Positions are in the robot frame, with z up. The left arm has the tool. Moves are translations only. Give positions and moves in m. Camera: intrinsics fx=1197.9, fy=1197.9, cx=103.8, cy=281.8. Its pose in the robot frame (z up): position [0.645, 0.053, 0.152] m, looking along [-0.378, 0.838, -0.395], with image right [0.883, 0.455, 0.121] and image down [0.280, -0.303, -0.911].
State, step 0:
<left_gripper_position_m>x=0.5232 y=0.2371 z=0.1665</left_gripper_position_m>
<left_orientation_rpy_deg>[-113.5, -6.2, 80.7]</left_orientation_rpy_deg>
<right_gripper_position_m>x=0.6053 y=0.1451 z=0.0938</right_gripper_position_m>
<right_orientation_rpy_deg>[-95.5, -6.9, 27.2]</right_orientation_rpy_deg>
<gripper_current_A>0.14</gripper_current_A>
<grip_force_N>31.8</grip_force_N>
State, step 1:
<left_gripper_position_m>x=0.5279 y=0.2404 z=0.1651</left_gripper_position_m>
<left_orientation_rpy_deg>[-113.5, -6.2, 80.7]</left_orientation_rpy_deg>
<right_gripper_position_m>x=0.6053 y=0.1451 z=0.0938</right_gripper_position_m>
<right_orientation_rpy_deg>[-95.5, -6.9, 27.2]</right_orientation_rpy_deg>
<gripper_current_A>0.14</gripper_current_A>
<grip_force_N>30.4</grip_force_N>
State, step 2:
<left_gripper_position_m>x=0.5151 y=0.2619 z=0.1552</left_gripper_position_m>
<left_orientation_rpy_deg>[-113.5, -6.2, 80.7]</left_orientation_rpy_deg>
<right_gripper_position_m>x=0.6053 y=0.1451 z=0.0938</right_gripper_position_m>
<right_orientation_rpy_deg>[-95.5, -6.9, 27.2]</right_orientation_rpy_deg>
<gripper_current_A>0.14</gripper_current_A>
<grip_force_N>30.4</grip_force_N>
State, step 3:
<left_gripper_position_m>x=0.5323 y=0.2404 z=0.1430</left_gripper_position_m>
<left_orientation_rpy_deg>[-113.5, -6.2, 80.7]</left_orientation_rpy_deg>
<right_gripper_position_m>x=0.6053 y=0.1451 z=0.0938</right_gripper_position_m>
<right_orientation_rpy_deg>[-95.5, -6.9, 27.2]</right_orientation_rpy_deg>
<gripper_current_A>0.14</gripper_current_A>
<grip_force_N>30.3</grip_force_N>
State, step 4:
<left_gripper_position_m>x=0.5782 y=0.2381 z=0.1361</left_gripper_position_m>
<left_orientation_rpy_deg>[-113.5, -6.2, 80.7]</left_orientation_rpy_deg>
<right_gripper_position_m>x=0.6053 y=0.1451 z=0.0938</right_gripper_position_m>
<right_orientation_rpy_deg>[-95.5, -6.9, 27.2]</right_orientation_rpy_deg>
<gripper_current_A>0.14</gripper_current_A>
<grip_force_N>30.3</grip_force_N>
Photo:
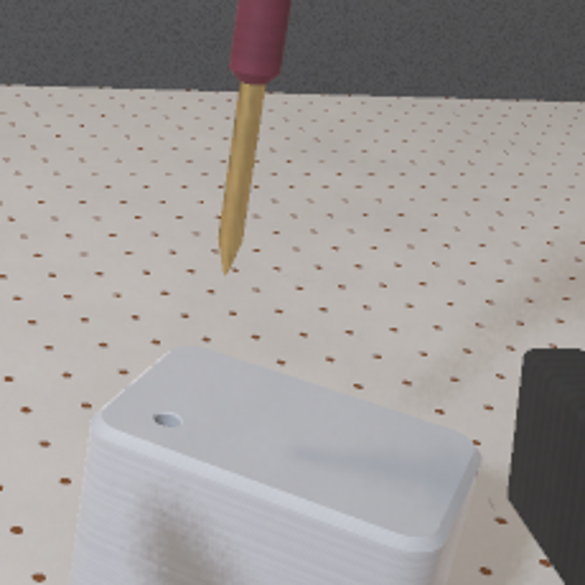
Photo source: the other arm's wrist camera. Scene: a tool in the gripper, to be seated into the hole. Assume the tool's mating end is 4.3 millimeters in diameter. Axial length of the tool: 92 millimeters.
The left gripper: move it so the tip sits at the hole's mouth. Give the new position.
x=0.5713 y=0.2403 z=0.1038
